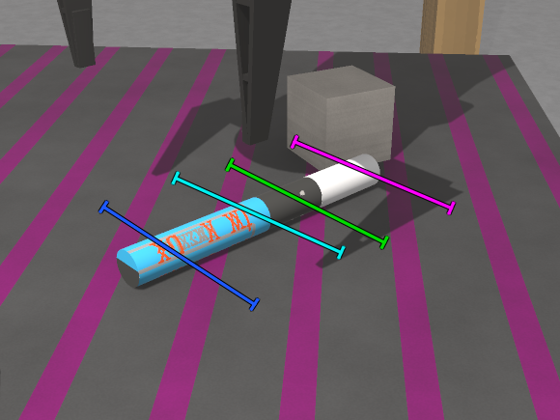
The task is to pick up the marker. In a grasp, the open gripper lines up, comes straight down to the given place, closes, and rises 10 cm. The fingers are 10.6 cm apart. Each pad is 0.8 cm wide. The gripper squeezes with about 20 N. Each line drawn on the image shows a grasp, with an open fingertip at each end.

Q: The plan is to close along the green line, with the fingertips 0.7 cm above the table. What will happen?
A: It's held firmly, and lifts cleanly.
